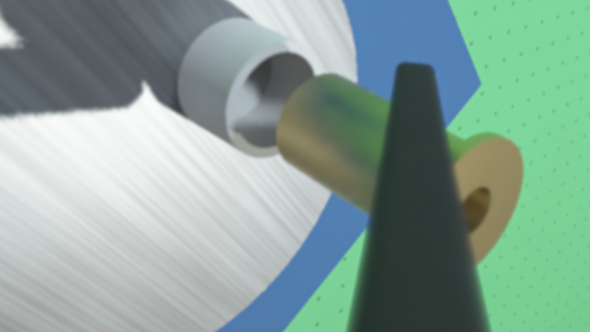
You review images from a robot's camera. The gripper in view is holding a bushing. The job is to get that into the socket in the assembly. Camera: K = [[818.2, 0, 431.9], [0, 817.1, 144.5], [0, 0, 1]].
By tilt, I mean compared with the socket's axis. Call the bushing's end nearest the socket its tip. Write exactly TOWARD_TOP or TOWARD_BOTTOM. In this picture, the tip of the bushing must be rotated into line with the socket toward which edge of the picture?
TOWARD_BOTTOM
